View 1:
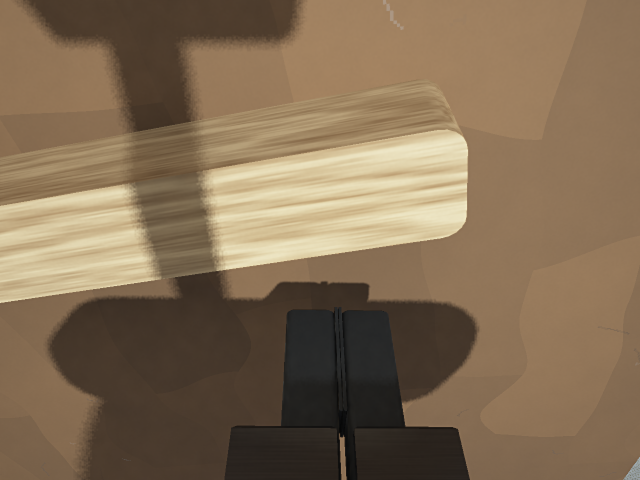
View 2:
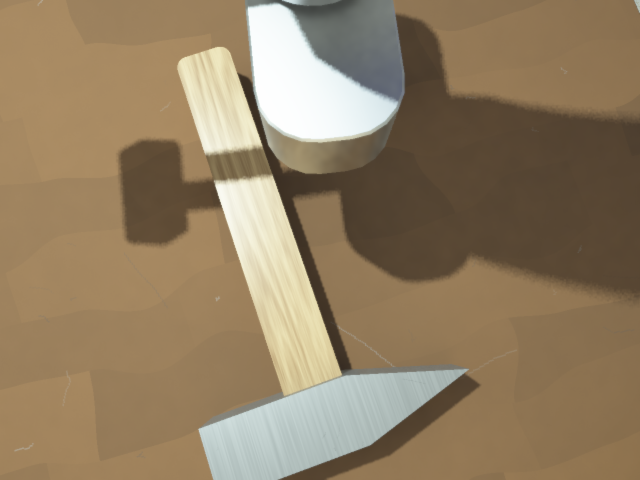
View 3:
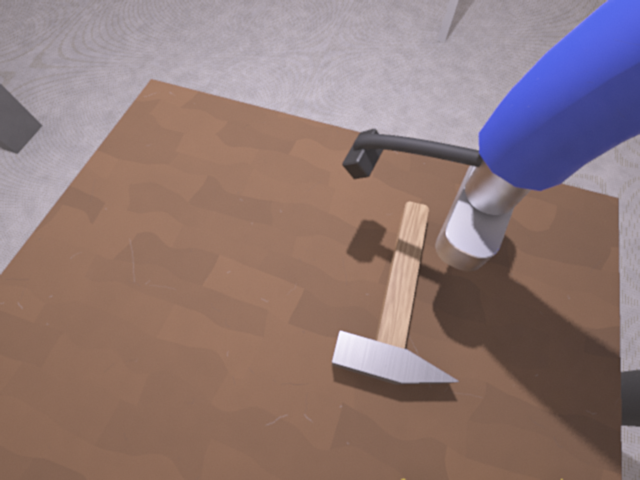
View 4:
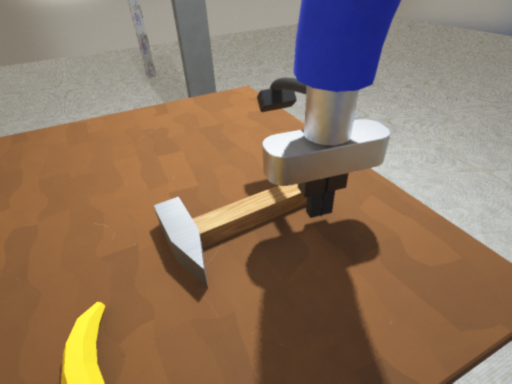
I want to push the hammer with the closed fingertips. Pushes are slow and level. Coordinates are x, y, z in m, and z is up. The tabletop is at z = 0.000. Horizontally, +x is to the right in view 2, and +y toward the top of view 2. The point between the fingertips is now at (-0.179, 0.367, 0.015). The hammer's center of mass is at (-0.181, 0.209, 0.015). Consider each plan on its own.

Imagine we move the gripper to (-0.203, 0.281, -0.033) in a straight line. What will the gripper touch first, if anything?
The table

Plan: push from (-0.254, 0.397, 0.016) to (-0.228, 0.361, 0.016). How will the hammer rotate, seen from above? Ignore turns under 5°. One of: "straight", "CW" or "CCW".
straight

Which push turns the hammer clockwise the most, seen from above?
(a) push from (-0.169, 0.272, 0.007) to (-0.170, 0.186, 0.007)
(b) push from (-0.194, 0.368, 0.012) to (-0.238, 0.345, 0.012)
(a)

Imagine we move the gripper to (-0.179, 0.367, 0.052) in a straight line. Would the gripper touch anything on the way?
No

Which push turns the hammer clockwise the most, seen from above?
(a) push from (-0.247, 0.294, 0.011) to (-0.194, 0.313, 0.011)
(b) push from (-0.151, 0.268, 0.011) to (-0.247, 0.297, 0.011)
(a)

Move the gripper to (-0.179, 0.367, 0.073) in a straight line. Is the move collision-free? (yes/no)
yes

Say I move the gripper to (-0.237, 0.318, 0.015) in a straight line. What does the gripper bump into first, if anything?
The hammer

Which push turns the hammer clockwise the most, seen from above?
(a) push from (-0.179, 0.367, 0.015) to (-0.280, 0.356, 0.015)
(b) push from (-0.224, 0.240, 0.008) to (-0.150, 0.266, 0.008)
(b)

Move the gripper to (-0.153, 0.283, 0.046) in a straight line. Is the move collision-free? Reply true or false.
true
